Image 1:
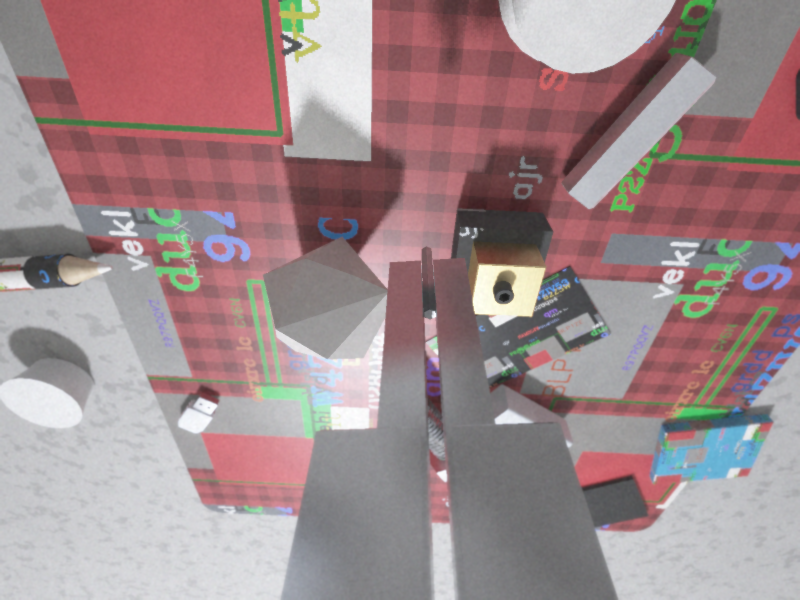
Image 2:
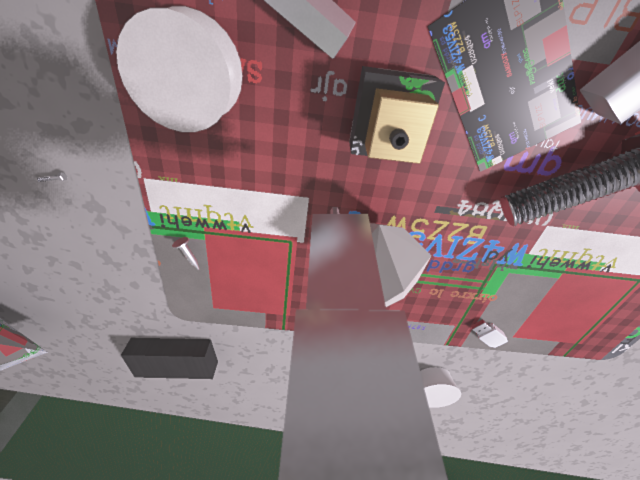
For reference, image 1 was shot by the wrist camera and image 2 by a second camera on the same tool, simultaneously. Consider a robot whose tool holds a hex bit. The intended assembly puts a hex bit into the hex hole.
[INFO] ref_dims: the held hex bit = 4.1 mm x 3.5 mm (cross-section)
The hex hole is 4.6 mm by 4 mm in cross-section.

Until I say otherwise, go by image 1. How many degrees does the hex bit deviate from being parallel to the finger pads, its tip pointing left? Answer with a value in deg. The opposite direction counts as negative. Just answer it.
0.0
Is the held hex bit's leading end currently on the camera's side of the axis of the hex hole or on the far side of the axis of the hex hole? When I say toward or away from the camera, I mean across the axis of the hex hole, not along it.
camera's side
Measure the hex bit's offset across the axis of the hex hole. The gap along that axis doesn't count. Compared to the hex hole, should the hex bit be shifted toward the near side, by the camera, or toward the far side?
Toward the far side, 32.7 mm.
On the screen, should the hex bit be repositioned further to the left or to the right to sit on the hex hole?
It should be repositioned further to the right.
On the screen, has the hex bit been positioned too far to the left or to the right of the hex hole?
It has been positioned too far to the left.
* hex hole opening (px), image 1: [504, 297]
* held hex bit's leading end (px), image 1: [426, 251]
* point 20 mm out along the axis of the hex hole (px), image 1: [513, 330]
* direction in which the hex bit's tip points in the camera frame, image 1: [0.02, -0.60, 0.80]
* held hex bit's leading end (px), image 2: [334, 210]
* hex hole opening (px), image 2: [400, 141]
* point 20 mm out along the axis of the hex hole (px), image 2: [409, 159]
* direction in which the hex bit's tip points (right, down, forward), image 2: [0.02, -0.60, 0.80]
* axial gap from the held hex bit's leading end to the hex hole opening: 8.5 mm
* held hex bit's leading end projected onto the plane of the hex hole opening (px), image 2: [334, 201]
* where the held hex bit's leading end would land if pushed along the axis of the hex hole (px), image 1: [425, 239]
